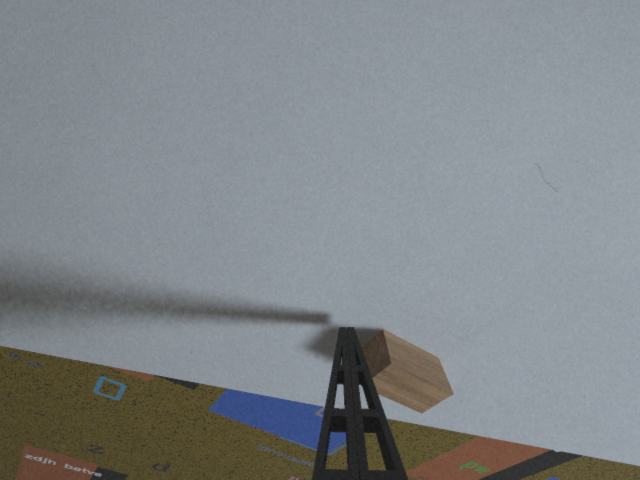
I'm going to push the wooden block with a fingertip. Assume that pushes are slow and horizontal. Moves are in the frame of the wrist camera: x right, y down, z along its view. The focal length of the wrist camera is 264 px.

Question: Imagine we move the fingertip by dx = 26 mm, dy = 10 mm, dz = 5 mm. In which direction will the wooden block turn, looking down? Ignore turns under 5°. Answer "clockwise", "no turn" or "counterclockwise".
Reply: clockwise

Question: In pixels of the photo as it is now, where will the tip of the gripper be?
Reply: [392, 347]

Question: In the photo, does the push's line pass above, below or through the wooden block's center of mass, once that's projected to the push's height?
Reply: Above it
